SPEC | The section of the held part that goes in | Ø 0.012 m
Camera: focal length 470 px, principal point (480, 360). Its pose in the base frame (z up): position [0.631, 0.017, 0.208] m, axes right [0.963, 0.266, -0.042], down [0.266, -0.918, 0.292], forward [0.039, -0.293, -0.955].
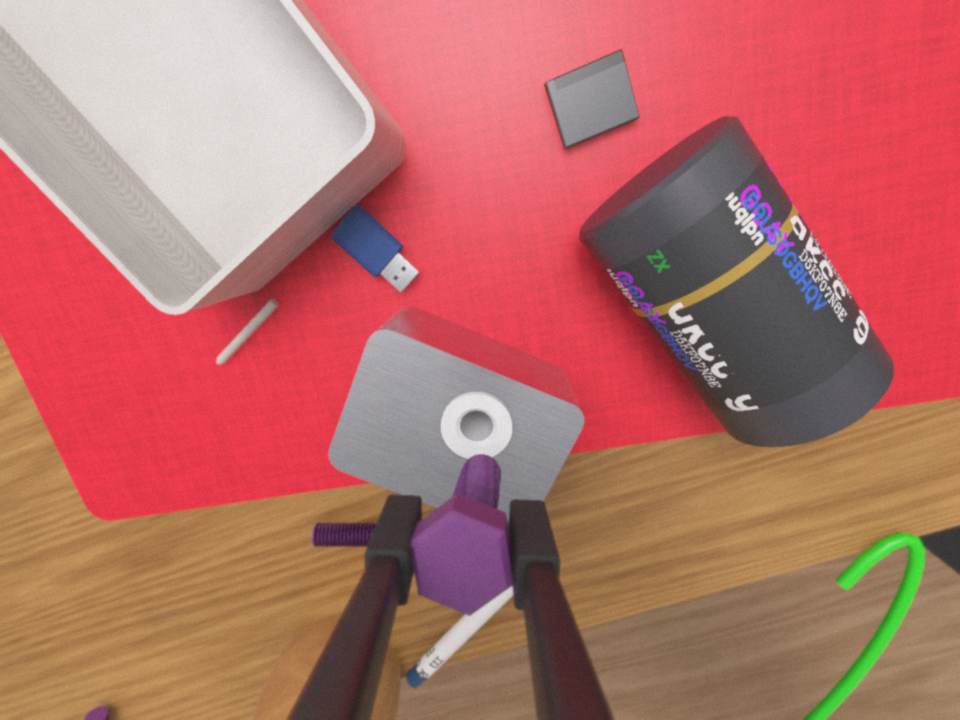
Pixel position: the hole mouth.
(476, 427)

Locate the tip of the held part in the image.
(481, 472)

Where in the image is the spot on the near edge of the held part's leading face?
(483, 453)

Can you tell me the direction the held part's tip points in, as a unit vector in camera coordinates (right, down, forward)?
[0.08, -0.11, 0.99]

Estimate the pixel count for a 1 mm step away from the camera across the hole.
2.5

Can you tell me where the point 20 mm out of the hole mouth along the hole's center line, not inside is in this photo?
(473, 453)

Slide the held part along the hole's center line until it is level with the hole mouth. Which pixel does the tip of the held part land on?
(485, 423)

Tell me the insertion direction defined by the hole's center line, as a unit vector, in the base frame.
[0.00, 0.00, -1.00]

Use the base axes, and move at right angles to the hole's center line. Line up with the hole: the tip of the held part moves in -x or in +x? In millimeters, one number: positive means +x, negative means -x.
-3

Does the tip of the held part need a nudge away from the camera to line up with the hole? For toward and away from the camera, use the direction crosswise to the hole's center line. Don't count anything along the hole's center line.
Yes

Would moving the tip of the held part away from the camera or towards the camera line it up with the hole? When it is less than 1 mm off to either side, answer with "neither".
Away

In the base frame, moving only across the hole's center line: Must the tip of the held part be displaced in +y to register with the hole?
No

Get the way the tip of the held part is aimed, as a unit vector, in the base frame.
[0.09, -0.17, -0.98]

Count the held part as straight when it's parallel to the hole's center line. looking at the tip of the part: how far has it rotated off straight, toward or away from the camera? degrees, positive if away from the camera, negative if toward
+11°

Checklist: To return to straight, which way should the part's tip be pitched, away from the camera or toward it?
The tip should be pitched 11° toward the camera.

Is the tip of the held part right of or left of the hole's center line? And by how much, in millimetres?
3 mm right

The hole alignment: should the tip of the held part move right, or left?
Left

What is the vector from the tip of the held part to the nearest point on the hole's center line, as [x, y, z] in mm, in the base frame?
[-2.7, -2.5, 0.0]

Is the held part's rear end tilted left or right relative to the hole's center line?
Left

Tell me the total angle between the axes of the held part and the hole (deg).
11
